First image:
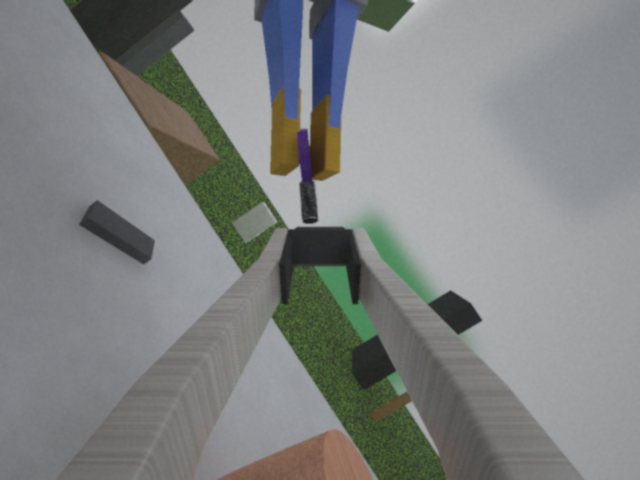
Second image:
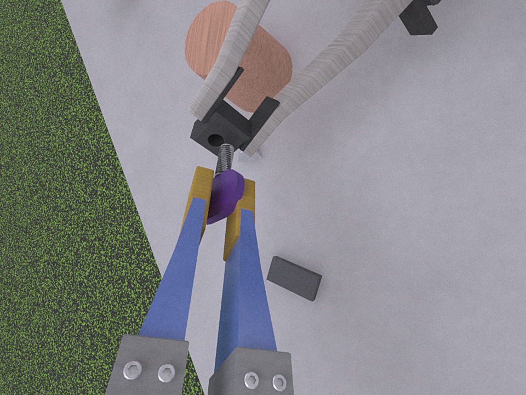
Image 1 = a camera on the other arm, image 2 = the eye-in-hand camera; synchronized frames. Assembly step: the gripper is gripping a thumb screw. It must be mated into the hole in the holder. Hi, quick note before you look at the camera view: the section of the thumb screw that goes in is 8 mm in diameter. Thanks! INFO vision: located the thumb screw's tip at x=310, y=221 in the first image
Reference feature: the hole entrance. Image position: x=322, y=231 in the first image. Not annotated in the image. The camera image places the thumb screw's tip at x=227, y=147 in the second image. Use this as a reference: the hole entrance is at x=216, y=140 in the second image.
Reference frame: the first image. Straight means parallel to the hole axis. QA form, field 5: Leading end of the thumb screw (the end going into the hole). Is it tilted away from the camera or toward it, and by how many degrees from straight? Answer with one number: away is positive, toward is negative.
-9°
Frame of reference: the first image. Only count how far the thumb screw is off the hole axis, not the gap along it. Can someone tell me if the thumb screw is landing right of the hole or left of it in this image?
It's landing left of it.
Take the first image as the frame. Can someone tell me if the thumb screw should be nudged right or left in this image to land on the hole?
It should be nudged right.
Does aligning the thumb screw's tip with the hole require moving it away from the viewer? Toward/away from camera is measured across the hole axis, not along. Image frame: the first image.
Yes
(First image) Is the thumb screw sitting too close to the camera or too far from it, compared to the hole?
Too close
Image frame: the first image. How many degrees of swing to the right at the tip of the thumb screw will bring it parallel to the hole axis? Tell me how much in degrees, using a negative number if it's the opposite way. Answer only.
-5
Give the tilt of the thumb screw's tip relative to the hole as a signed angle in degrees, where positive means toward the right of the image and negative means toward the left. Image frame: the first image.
+5°
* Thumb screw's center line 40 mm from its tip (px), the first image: x=304, y=145
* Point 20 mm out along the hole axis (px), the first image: x=322, y=189
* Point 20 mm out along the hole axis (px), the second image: x=210, y=166
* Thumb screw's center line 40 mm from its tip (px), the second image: x=215, y=214
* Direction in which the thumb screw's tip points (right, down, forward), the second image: [0.08, -0.86, 0.50]
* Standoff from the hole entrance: 3.9 mm
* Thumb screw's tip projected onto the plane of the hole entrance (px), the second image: x=228, y=143
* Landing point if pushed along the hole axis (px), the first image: x=310, y=229
